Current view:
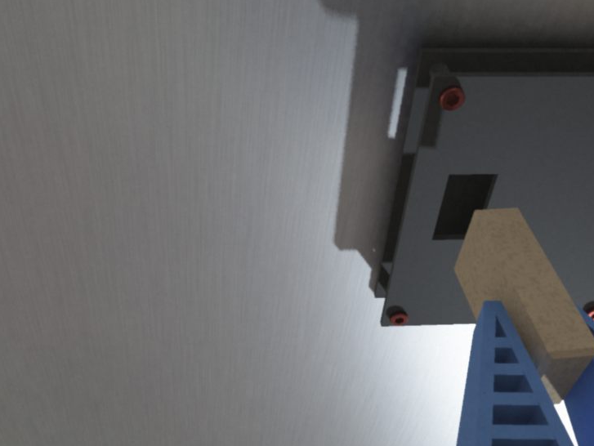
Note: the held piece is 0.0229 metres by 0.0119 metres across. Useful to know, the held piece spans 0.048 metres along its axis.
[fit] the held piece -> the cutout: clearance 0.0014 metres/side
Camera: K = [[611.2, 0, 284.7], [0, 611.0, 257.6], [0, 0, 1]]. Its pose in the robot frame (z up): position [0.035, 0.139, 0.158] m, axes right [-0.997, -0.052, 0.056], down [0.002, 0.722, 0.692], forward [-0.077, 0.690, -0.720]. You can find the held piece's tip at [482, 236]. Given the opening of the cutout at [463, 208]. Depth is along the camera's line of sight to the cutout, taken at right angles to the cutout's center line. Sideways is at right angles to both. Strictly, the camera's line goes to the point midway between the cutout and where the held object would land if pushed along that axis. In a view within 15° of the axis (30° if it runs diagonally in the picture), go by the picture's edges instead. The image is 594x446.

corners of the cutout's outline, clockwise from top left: [449, 174], [498, 173], [476, 239], [431, 240]
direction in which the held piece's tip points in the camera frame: [-0.13, -0.72, 0.68]
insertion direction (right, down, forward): [-0.06, -0.69, 0.72]

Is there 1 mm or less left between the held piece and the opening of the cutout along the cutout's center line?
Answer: no
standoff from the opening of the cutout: 17.2 mm
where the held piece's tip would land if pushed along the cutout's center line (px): [466, 198]
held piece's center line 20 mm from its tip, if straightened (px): [505, 288]

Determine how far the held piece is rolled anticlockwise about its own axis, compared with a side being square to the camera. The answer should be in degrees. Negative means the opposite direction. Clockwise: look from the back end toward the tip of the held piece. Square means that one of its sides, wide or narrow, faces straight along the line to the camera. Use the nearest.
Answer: -33

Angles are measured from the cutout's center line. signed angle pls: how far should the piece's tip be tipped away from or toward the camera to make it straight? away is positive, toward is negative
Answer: +4°

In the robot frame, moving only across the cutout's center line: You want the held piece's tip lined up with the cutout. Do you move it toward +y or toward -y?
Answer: +y

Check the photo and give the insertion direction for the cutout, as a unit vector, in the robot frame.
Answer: [0.00, 0.00, -1.00]

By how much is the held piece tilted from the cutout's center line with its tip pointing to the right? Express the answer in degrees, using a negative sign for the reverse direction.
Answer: -3

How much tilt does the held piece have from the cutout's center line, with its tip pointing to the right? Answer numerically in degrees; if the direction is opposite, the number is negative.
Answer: -3

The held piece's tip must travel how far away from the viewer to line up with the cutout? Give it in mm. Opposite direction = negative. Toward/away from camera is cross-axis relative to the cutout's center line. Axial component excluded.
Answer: 3.4

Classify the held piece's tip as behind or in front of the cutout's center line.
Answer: in front

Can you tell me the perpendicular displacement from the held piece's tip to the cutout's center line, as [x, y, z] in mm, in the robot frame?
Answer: [-0.2, 3.9, 0.0]

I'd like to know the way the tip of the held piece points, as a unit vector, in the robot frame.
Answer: [0.08, -0.04, -1.00]
